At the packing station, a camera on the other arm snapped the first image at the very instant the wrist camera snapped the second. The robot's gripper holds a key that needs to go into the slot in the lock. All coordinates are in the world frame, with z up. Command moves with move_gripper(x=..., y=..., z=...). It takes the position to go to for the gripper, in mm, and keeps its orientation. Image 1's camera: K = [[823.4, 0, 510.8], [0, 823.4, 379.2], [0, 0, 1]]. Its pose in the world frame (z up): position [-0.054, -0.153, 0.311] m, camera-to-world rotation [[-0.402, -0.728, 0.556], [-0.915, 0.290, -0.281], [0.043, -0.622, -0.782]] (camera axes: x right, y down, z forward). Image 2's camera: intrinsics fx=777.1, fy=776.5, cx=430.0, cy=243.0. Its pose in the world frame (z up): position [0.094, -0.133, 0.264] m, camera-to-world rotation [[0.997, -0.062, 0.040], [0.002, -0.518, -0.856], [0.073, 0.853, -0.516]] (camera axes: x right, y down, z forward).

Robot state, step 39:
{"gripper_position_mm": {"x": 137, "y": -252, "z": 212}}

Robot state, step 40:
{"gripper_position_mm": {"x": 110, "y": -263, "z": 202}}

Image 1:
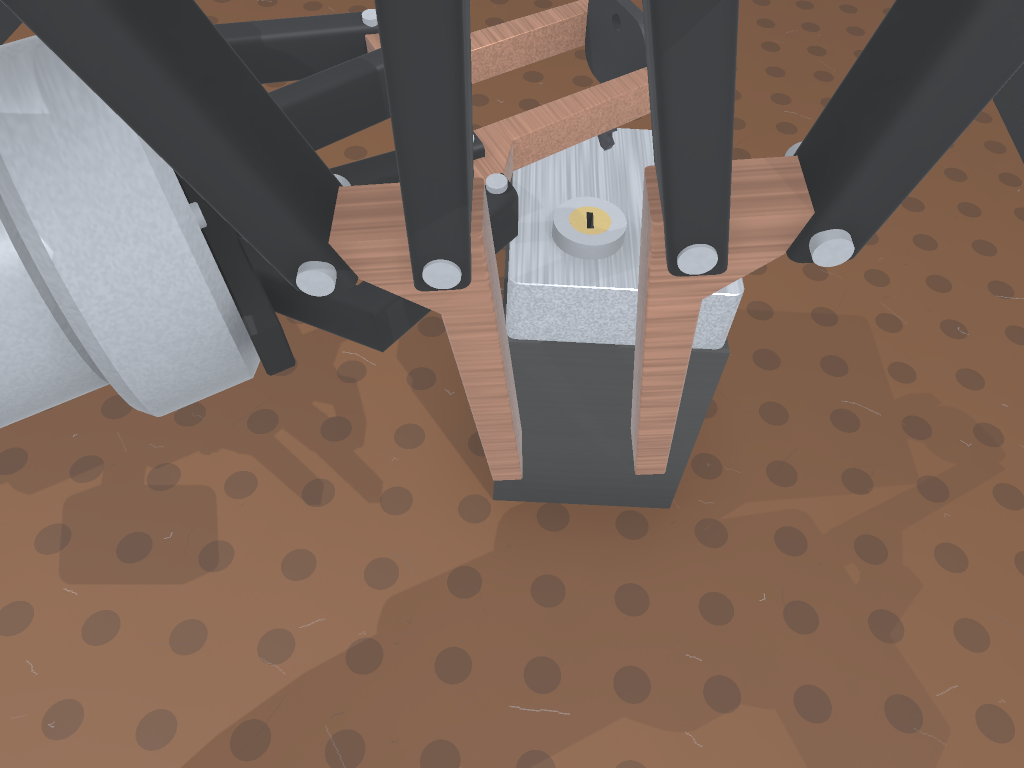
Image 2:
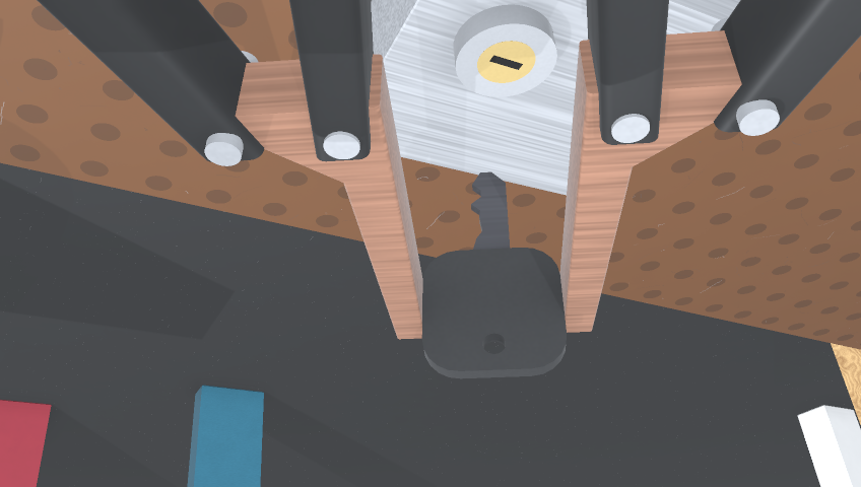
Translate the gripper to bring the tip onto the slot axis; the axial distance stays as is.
move_gripper(x=119, y=-267, z=202)
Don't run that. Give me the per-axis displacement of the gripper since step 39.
{"x": -27, "y": -11, "z": -10}
